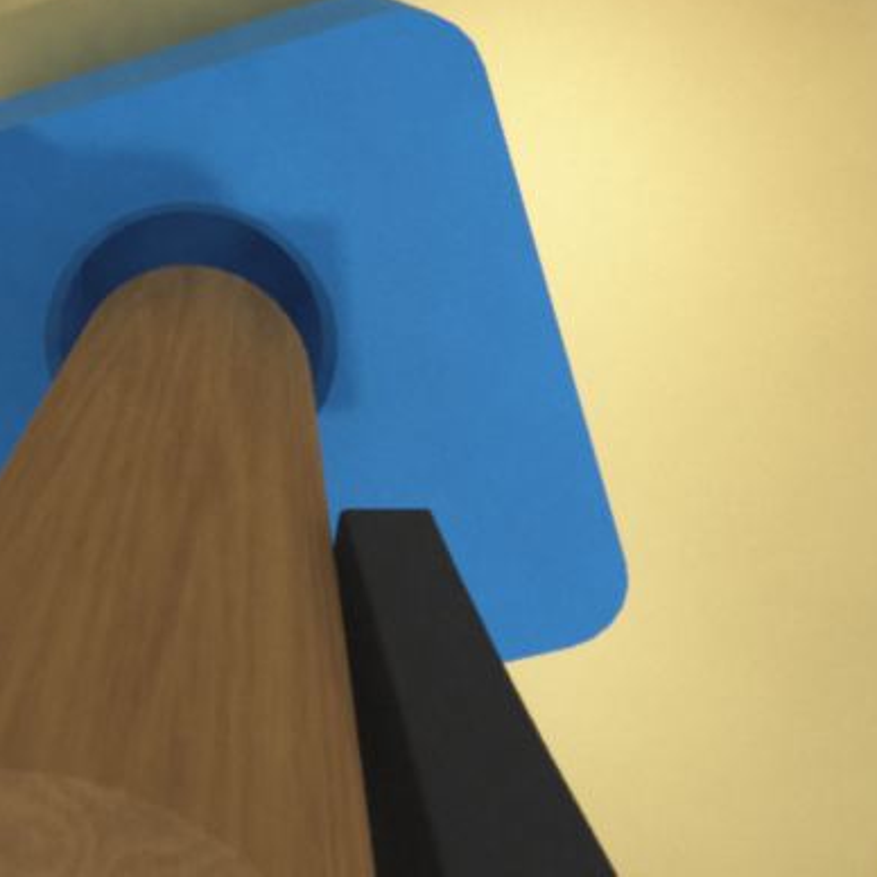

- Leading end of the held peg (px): (191, 382)
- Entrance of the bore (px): (189, 344)
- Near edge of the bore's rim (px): (192, 215)
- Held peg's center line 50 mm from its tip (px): (138, 639)
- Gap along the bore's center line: 3.8 mm
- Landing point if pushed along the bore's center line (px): (191, 369)
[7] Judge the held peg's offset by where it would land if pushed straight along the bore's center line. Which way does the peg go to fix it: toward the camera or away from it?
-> Toward the camera, 3.4 mm.
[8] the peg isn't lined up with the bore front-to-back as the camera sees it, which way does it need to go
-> forward, toward the camera
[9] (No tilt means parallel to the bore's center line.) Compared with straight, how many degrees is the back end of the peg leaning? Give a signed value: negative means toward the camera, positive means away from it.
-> -5°
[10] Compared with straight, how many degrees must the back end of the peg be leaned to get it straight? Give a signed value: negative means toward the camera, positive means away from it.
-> +5°
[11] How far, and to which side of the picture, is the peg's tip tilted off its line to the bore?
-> 4° to the right
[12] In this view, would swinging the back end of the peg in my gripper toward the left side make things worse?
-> Yes
